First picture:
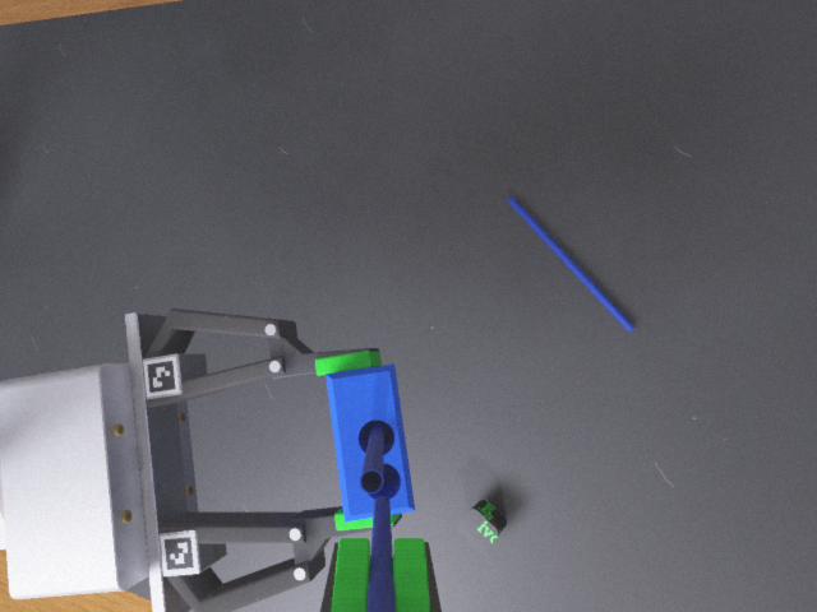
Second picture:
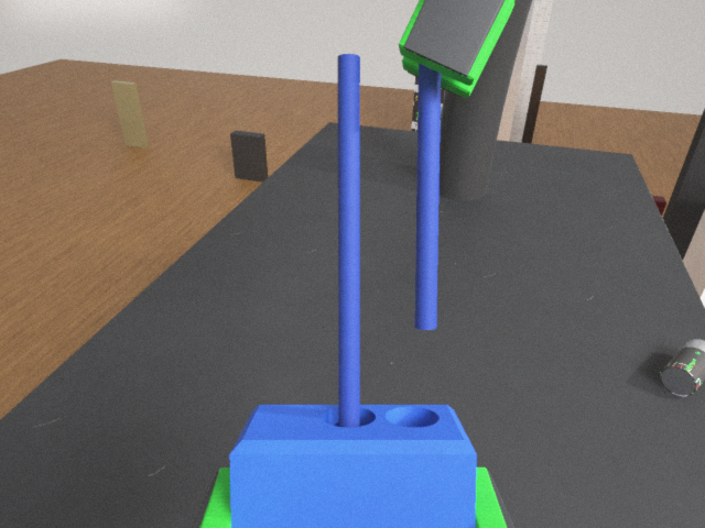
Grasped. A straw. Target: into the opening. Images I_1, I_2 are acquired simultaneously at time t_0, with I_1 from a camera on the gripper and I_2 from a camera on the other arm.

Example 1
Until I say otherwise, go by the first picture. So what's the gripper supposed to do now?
Move the straw 0.0030 m up in the image. Then push it straight in.
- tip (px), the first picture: (382, 504)
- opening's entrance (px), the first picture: (382, 481)
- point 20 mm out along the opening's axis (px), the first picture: (382, 493)
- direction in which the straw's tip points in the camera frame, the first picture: [-0.04, 0.11, 0.99]
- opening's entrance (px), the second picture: (412, 416)
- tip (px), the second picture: (425, 327)
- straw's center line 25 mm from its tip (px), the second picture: (427, 224)
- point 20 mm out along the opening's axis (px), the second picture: (413, 337)
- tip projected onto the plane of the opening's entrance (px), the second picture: (424, 417)
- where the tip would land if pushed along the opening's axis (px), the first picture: (382, 490)
